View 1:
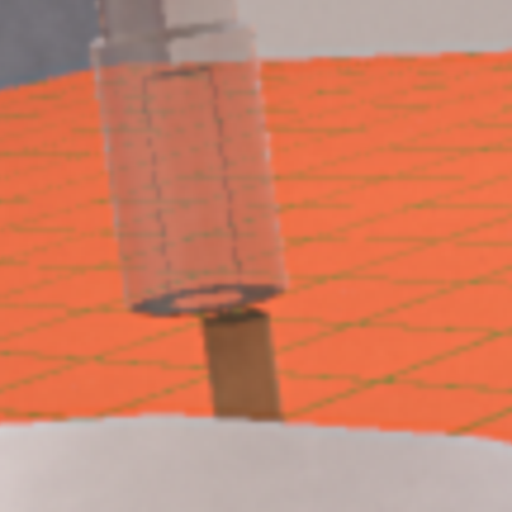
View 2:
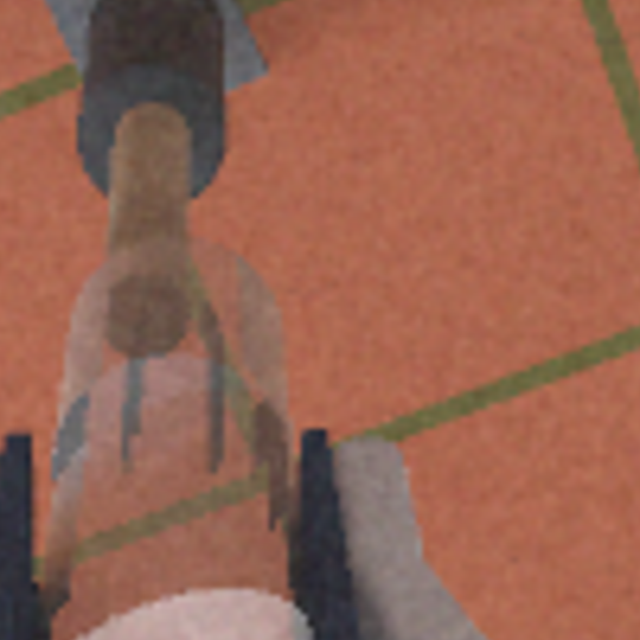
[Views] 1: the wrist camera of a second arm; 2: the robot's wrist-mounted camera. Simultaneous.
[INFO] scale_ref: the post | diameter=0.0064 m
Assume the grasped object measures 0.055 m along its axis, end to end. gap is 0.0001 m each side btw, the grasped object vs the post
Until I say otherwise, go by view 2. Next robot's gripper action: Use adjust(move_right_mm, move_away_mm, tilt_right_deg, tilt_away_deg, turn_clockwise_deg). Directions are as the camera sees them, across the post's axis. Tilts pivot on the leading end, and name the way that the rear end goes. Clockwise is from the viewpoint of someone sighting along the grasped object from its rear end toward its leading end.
adjust(-2.2, -0.9, 0, -1, 0)
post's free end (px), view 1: (235, 316)
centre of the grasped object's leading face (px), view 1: (206, 299)
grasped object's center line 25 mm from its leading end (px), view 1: (170, 29)
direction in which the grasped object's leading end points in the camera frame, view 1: [0.13, 0.99, -0.04]
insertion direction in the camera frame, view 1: [0.14, 0.99, -0.03]
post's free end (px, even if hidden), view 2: (145, 317)
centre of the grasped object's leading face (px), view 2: (175, 338)
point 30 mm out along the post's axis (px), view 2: (139, 471)
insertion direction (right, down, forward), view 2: [0.04, -0.43, 0.90]
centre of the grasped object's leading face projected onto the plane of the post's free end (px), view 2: (176, 329)
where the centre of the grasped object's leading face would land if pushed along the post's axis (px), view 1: (209, 320)
